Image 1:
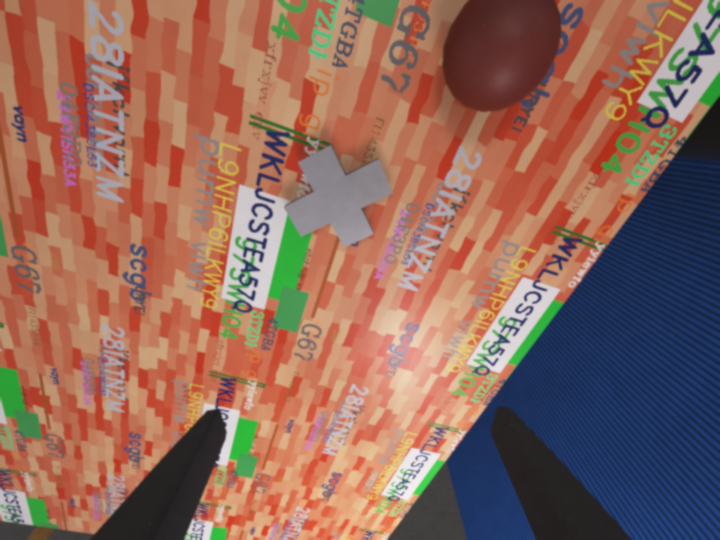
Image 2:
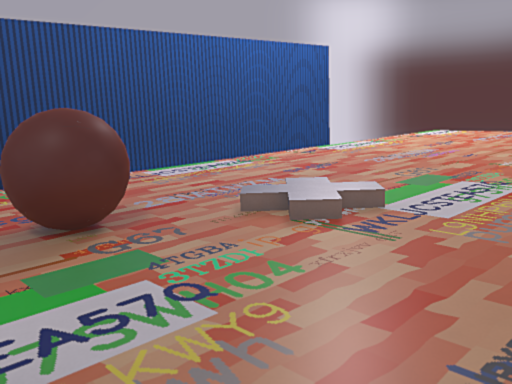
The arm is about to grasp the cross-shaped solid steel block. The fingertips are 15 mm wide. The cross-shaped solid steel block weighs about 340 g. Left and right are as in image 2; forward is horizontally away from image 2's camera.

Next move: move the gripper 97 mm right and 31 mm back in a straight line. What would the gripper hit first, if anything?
Nothing
